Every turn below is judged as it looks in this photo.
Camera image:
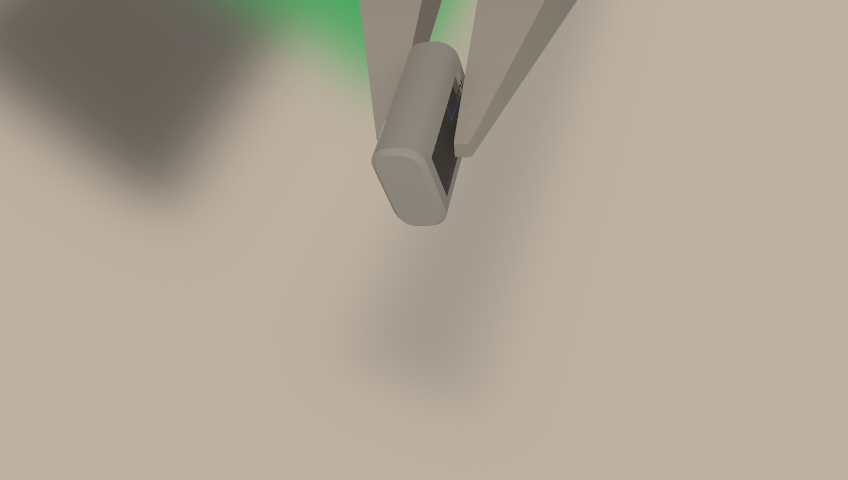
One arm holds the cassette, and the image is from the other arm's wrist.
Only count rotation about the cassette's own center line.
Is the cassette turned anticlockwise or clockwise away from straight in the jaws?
Anticlockwise
